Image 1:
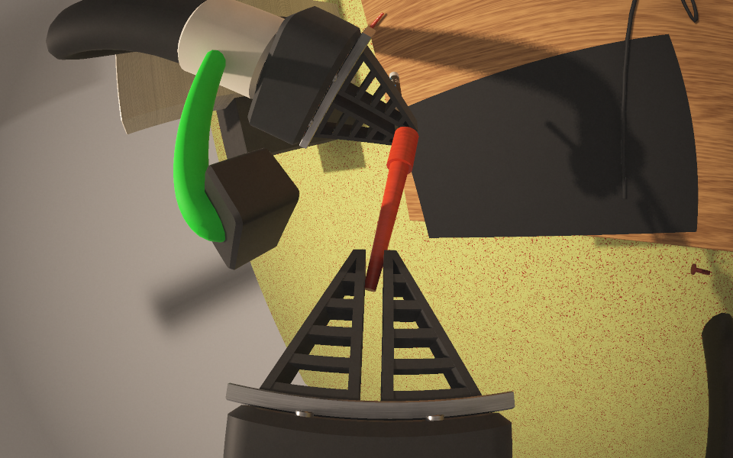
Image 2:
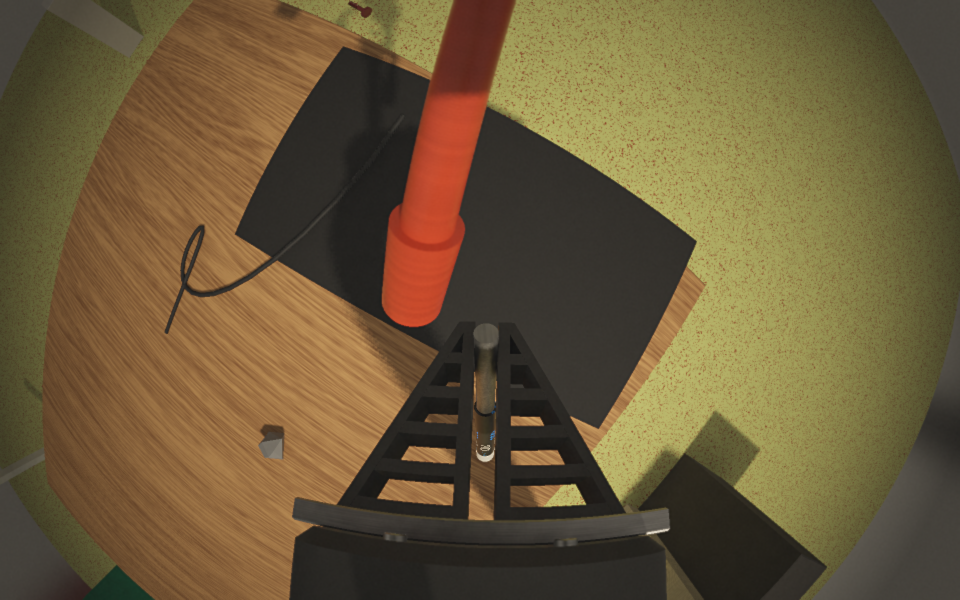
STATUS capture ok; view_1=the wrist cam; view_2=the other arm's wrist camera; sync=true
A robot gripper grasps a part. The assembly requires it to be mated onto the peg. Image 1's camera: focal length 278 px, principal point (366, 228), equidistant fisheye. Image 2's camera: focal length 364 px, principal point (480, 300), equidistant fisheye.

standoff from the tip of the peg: 21.4 mm
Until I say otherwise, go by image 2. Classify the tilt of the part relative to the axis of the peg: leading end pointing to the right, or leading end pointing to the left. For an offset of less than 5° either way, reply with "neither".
left
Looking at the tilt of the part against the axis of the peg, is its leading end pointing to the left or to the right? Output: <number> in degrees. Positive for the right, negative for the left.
-15
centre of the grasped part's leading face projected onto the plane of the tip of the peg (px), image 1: (404, 114)
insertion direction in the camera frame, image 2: [0.01, 0.67, 0.74]
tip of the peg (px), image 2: (486, 333)
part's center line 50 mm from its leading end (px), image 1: (387, 216)
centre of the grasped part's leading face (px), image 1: (406, 134)
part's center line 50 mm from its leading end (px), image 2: (466, 63)
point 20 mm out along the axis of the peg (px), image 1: (402, 158)
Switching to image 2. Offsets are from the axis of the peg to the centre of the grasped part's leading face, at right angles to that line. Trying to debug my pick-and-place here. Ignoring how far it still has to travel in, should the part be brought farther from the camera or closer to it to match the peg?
Farther
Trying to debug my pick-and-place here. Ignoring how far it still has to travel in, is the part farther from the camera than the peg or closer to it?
Closer
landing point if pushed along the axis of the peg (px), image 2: (424, 357)
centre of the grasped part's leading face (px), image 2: (411, 301)
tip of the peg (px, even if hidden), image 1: (400, 138)
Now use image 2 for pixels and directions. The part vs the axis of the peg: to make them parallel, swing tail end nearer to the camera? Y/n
no
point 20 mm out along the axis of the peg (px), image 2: (486, 280)
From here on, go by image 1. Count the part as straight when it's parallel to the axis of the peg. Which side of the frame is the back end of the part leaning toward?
Left
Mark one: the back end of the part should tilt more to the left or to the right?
right
